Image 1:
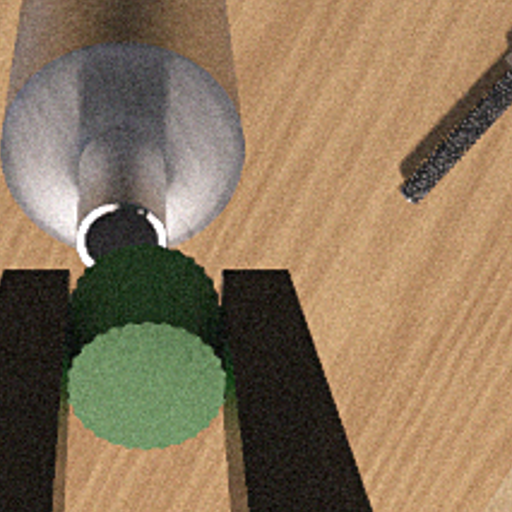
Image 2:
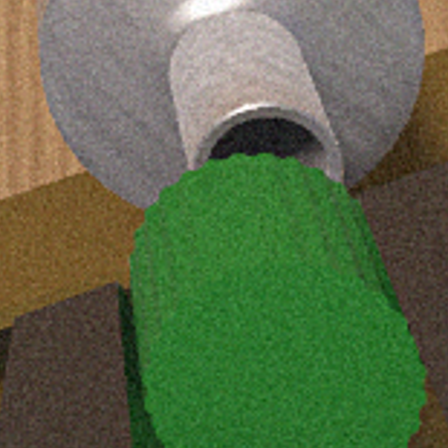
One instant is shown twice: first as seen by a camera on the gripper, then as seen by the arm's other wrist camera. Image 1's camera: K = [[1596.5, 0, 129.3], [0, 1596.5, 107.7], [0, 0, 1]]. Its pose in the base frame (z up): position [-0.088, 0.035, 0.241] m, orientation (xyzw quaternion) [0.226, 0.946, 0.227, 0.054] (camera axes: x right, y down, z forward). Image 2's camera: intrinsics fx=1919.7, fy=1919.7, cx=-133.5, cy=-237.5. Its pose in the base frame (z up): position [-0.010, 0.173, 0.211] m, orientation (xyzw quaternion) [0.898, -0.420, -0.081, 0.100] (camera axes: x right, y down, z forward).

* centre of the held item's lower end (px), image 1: (144, 305)
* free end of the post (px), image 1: (121, 241)
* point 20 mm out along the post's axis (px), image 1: (120, 346)
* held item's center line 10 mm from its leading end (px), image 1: (146, 363)
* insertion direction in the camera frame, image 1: [0.00, -0.45, 0.89]
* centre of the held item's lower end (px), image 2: (254, 268)
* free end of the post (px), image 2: (267, 173)
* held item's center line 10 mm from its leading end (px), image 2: (275, 351)
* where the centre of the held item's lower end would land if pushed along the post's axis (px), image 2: (231, 180)
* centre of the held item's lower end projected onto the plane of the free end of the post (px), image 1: (143, 245)
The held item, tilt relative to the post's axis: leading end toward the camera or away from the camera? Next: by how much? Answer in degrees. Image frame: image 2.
1° away
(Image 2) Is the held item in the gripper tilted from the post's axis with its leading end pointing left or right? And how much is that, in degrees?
0°
